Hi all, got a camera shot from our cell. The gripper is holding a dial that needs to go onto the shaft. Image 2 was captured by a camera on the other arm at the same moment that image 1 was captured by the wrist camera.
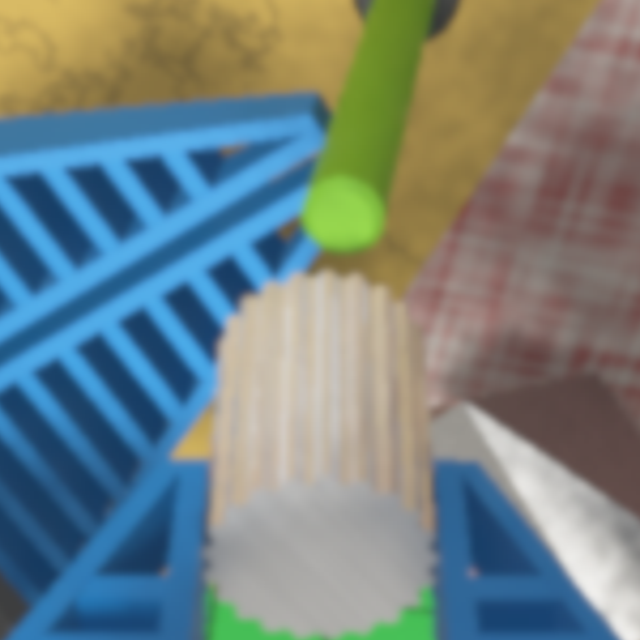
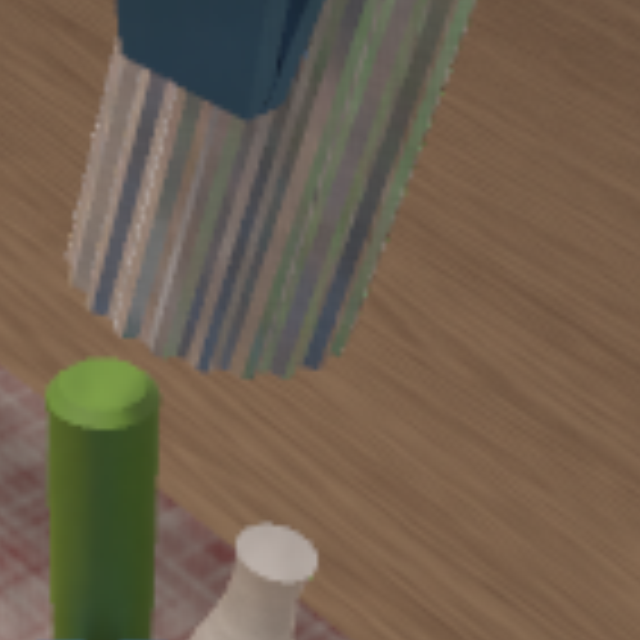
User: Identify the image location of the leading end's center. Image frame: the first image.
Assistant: (323, 352)
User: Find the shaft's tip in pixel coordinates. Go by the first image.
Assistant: (341, 220)
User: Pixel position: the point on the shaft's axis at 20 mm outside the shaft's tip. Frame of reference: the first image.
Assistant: (303, 353)
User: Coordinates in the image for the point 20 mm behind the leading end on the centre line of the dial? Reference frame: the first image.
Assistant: (321, 560)
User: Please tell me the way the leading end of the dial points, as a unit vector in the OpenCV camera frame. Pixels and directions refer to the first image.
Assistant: [-0.05, -0.65, 0.76]
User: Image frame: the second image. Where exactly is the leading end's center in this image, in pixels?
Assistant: (211, 289)
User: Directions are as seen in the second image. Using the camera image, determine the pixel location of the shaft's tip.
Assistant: (103, 383)
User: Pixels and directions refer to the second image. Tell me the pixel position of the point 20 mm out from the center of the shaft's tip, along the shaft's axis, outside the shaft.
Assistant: (105, 22)
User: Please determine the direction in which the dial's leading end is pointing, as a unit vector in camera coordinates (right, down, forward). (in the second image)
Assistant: [-0.24, 0.73, 0.64]
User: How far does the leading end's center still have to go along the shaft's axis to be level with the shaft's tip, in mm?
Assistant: 8.4 mm
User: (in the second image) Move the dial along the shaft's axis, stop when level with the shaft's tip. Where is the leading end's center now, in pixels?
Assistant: (203, 427)
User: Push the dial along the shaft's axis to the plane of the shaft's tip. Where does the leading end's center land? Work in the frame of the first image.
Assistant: (337, 298)
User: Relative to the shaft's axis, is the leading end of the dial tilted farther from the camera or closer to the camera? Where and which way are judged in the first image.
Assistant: Closer
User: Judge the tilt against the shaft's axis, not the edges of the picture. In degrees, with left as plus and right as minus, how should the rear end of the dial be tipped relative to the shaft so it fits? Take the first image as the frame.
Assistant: +9°
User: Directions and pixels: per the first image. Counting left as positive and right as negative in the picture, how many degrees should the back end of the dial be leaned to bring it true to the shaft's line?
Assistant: 9°
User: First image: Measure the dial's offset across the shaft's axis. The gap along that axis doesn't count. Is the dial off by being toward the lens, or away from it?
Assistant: Away from the lens, 6.3 mm.
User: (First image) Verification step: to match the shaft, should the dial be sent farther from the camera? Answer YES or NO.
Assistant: NO
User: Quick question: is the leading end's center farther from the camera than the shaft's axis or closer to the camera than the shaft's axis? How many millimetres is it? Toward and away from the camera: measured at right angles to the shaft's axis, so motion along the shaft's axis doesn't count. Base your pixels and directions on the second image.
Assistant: Closer, 3.6 mm
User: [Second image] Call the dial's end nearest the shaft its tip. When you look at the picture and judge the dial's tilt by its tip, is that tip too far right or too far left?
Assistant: The tip is too far left.
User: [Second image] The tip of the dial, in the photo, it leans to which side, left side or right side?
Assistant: left
